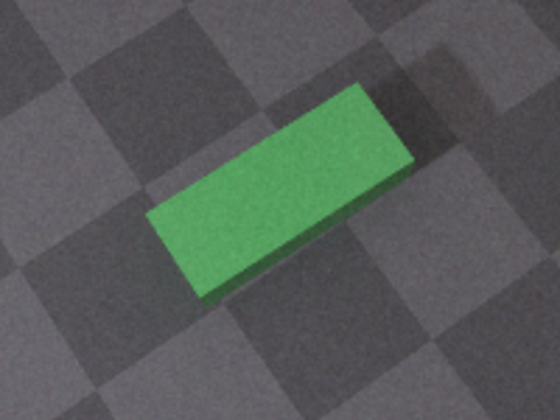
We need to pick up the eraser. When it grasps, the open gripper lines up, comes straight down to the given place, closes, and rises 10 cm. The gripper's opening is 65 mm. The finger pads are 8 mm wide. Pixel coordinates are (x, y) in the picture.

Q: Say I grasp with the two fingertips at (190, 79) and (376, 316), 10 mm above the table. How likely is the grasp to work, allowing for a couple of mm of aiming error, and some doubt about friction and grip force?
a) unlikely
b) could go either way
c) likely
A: b
